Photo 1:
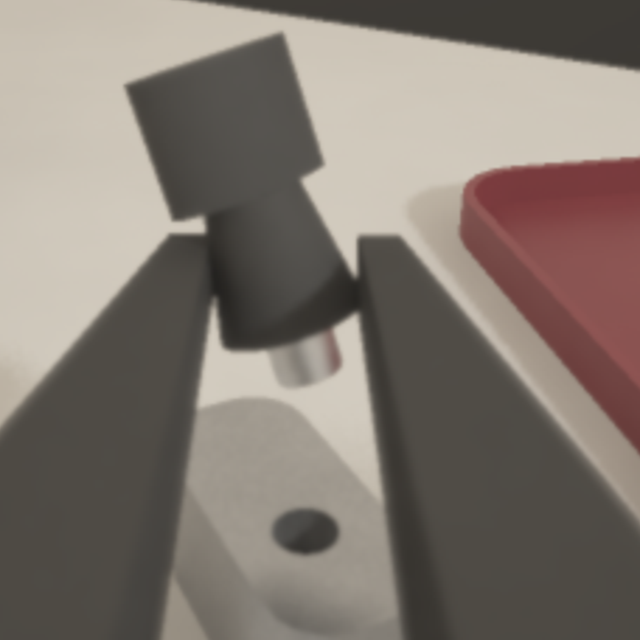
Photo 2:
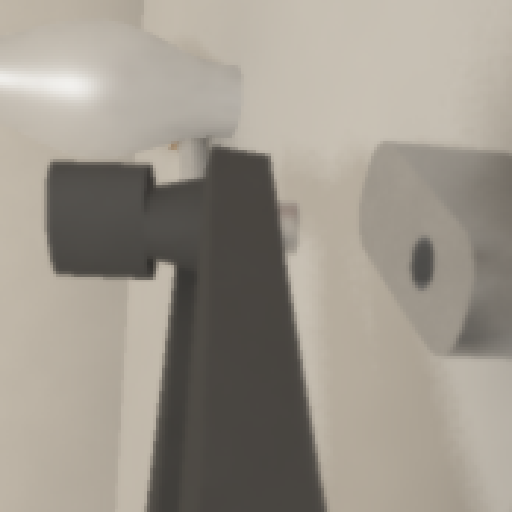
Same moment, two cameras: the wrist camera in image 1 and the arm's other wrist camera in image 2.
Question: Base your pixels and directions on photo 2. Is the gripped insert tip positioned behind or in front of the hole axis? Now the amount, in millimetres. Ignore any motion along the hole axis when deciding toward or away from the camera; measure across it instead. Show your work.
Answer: Photo 2: leading end at (297, 228), hole at (422, 263)
Photo 1: leading end at (310, 373), hole at (305, 530)
Let g be the gap along the axis, d the offset away from photo 2's camera, and s the offset downward in photo 2
s ≈ -3.8 mm
In photo 2 it looks 17.7 mm out along the axis: 0.91 g + 0.41 d + 0.01 s = 17.7
In photo 1 it looks 0.3 mm across the axis (right is positive): -0.81 d - 0.59 s = 0.3
Solving: g = 18.4 mm, d = 2.4 mm
Final answer: 2.4 mm behind
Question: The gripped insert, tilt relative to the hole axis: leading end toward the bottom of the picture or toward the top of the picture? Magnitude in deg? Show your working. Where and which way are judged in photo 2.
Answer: Leading end at (297, 228)
30 mm back along its center line: (92, 220)
If it were straight, that would be at (87, 213)
The difference has a component of 5.9 px toward the bottom of the picture
At about 7.08 px/mm, that's 5.9 / 7.08 = 0.8 mm
Its back end leans asin(0.8 / 30) = 2° that way, so its leading end points toward the top of the picture
Final answer: 2 deg up
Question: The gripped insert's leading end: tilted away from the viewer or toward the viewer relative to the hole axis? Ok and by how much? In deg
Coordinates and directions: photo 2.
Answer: 22 deg toward
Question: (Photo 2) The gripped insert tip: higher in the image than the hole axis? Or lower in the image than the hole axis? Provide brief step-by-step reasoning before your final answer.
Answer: Leading end at (297, 228), hole at (422, 263)
Gap along the axis ≈ 18.3 mm
Pushed straight in, it lands at (417, 236)
Its miss has a component of 26.3 px toward the top of the picture
Scale that way ≈ 6.9 px/mm
Offset = 26.3 / 6.9 = 3.8 mm
Final answer: Higher
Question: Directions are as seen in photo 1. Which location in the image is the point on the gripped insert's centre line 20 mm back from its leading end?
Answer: (253, 202)
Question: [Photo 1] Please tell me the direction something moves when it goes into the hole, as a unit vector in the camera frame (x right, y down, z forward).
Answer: [-0.01, 0.89, 0.46]
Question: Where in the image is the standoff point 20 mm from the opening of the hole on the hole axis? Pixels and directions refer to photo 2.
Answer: (289, 254)
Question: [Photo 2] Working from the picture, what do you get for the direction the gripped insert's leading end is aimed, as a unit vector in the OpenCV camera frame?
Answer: [0.99, 0.04, -0.15]
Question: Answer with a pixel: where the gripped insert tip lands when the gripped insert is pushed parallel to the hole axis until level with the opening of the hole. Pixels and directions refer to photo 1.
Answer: (308, 504)
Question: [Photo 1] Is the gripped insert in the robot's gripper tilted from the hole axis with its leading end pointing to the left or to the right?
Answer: Right
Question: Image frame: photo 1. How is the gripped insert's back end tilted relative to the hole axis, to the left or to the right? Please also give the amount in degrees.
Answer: 18 deg left
